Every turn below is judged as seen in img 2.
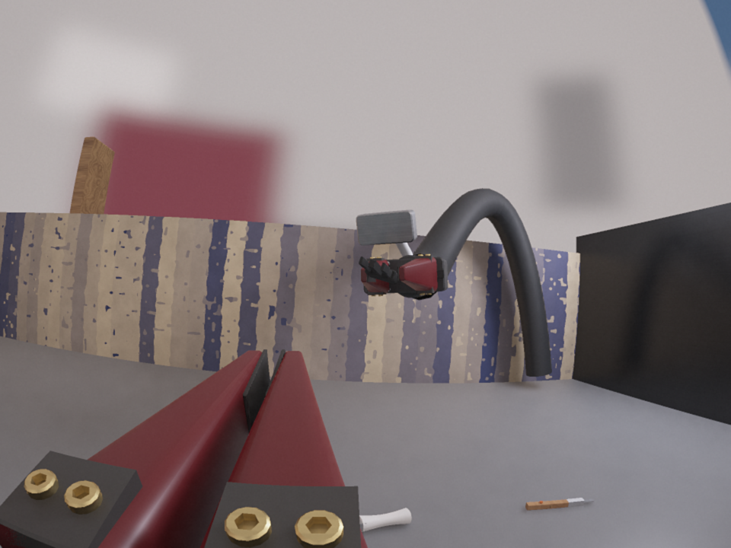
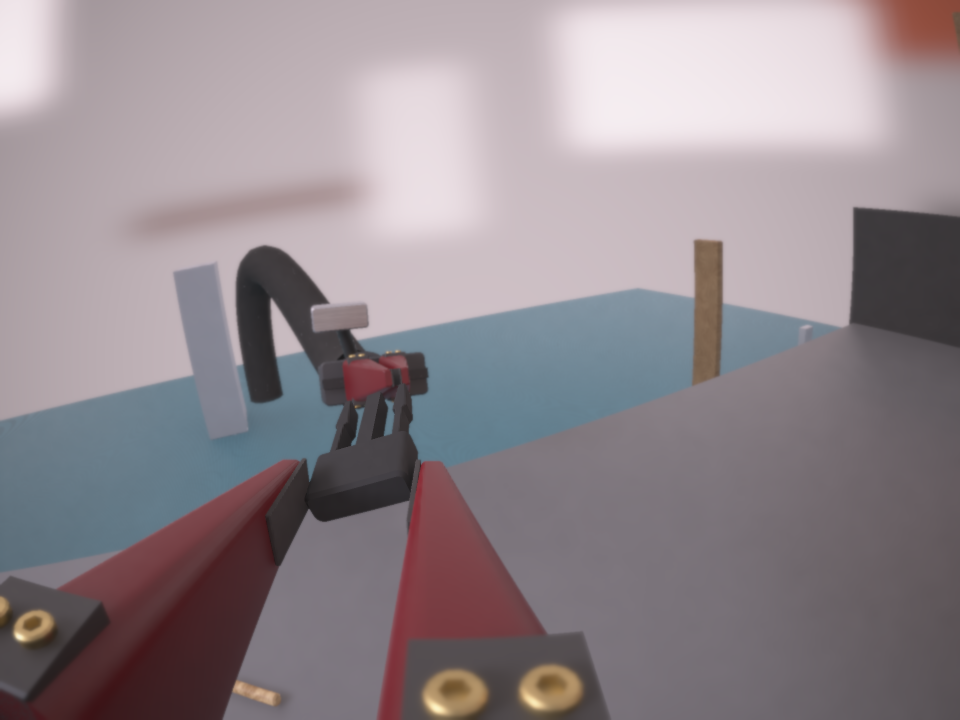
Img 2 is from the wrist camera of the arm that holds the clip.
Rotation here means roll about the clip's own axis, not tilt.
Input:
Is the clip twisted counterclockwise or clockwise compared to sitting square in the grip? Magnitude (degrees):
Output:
counterclockwise, 18°
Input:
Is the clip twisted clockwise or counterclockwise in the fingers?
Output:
counterclockwise
